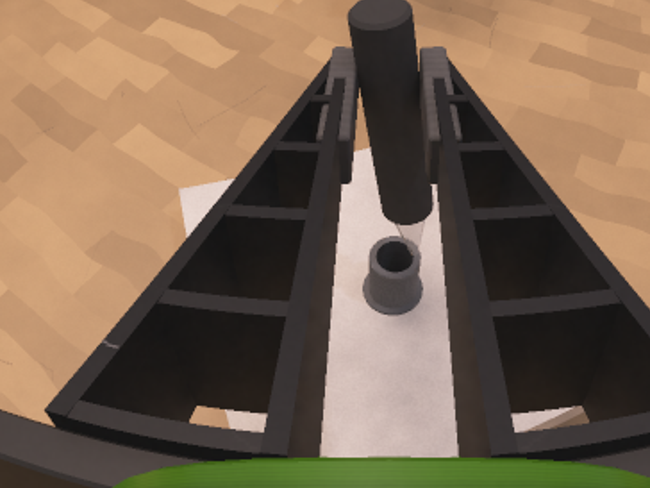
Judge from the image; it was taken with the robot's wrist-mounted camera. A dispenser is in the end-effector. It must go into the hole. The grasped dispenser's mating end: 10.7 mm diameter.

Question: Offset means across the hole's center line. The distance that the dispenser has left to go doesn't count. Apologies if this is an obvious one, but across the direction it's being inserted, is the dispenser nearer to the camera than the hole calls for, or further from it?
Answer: nearer
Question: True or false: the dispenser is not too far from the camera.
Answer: True
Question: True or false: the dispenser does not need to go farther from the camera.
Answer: False
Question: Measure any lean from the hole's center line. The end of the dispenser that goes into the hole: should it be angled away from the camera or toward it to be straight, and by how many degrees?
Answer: Away from the camera, 6°
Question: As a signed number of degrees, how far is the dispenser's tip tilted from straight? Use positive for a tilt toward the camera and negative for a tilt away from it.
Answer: +6°
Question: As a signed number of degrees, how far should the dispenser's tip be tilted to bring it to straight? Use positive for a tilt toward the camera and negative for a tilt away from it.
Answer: -6°
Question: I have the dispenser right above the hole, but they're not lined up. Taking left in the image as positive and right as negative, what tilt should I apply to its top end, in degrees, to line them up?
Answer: -8°
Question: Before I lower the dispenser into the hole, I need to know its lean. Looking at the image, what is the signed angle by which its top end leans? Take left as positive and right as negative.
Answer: 8°
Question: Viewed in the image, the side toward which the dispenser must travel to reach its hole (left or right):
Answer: Left
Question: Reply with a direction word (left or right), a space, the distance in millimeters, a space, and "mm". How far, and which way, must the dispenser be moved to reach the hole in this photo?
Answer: left 5.7 mm
